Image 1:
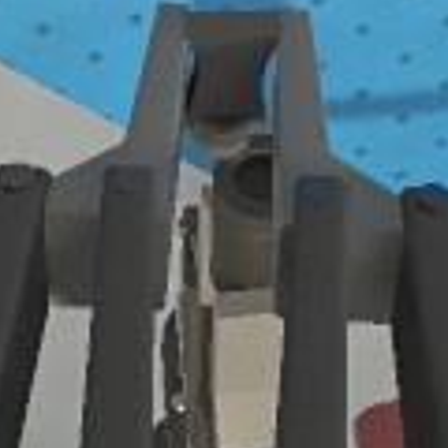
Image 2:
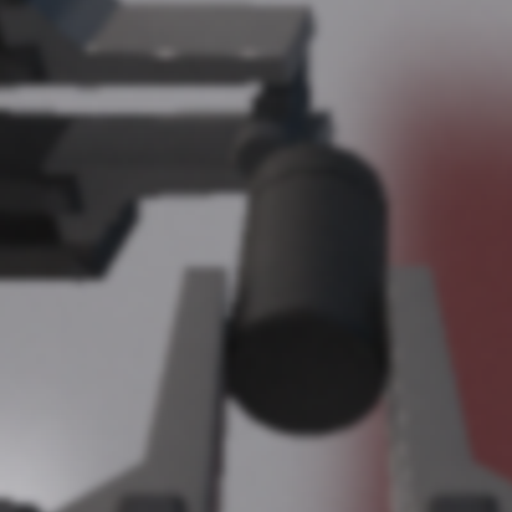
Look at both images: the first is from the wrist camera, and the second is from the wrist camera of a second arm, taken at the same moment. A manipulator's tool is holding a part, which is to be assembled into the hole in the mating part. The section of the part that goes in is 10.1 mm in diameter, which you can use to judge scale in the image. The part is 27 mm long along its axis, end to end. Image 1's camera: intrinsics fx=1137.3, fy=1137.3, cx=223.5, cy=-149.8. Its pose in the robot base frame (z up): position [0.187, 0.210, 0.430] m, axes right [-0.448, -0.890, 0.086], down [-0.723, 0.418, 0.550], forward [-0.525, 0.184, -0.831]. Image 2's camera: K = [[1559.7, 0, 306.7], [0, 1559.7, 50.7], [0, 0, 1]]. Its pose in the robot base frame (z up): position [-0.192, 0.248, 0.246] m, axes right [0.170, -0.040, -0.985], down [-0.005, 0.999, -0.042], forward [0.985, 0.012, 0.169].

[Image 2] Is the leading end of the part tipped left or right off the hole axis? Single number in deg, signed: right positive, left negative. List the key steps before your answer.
Leading end at [264, 161]
20 mm back along its center line: [285, 90]
If it were straight, that would be at [272, 97]
The difference has a component of 12.0 px right
At about 5.98 px/mm, that's 12.0 / 5.98 = 2.0 mm
Its tail end leans asin(2.0 / 20) = 6° that way, so its leading end points left
So: -6

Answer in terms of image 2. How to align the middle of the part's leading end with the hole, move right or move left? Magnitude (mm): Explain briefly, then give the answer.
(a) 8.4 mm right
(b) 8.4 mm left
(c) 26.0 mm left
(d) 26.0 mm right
Leading end at [264, 161], hole at [317, 202]
Gap along the axis ≈ 26.7 mm
Pushed straight in, it lands at [251, 261]
Its miss has a component of 60.0 px left
Scale that way ≈ 7.17 px/mm
Offset = 60.0 / 7.17 = 8.4 mm
So: a

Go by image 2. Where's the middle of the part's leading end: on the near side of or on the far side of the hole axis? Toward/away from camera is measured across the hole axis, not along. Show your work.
Image 2: leading end at [264, 161], hole at [317, 202]
Image 1: leading end at [219, 137], hole at [262, 174]
Let g be the gap along the axis, d the offset away from image 2's camera, and s the offset to the right in image 2
s ≈ -8.4 mm
In image 2 it looks 5.8 mm out along the axis: 0.55 g - 0.83 d - 0.03 s = 5.8
In image 1 it looks -7.9 mm across the axis (right is positive): -0.95 d - 0.31 s = -7.9
Solving: g = 26.8 mm, d = 11.1 mm
So: far side

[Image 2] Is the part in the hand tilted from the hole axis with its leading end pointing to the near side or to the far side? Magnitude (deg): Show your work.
Leading end at [264, 161]
20 mm back along its center line: [285, 90]
If it were straight, that would be at [272, 97]
The difference has a component of 9.4 px to the near side
At about 5.19 px/mm, that's 9.4 / 5.19 = 1.8 mm
Its tail end leans asin(1.8 / 20) = 5° that way, so its leading end points to the far side
So: 5° to the far side
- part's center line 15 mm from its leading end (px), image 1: [227, 75]
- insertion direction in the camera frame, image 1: [-0.03, 0.76, 0.65]
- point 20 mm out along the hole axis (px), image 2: [323, 128]
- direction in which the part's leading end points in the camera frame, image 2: [-0.15, 0.53, -0.83]
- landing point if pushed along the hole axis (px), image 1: [216, 221]

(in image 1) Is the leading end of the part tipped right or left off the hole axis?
left

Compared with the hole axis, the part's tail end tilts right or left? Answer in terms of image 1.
right
